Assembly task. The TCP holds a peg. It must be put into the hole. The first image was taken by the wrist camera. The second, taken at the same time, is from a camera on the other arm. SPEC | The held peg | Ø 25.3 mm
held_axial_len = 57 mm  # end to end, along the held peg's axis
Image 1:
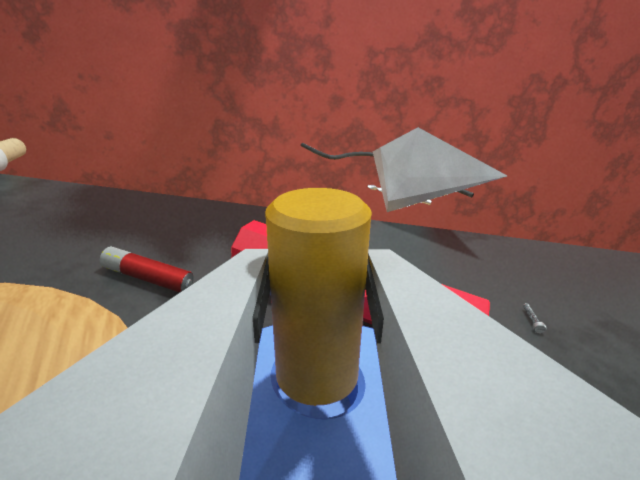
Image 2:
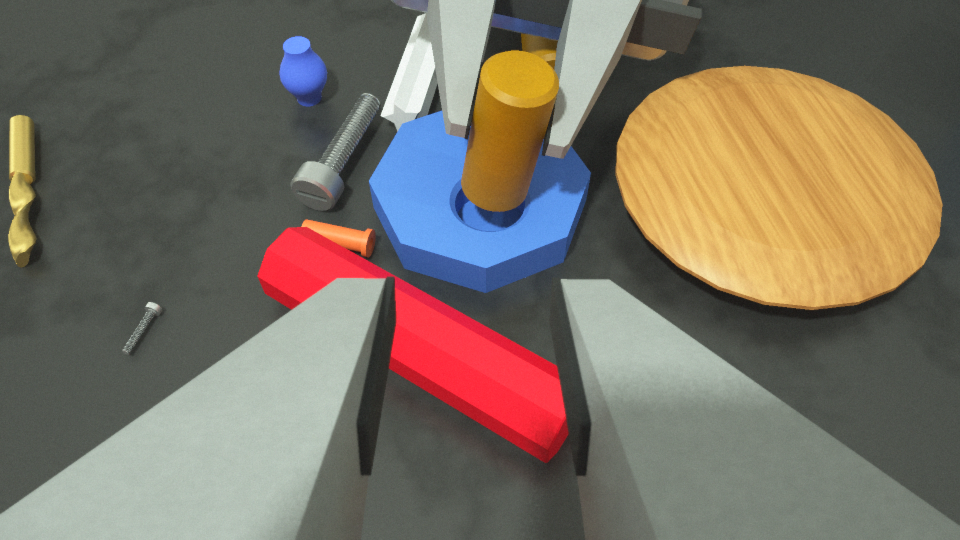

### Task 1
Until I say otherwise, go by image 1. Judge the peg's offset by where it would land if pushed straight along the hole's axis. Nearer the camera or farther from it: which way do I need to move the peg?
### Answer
Farther from it.
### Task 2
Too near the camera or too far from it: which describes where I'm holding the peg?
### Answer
Too near the camera.
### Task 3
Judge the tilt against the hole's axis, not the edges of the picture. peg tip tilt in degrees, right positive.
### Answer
8
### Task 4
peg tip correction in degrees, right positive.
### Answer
-8
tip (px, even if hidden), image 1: [317, 375]
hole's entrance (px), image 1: [318, 376]
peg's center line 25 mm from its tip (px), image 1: [317, 310]
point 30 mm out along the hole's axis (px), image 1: [334, 302]
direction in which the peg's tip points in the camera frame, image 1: [-0.01, 0.89, 0.46]
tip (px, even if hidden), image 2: [493, 188]
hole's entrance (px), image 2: [490, 199]
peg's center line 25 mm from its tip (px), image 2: [504, 143]
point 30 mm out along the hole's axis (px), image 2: [490, 144]
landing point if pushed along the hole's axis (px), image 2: [493, 194]
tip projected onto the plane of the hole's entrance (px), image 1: [315, 383]
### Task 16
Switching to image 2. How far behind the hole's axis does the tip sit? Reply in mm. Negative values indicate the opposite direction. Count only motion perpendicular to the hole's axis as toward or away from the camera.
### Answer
3
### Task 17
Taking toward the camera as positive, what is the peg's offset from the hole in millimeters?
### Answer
-3 mm
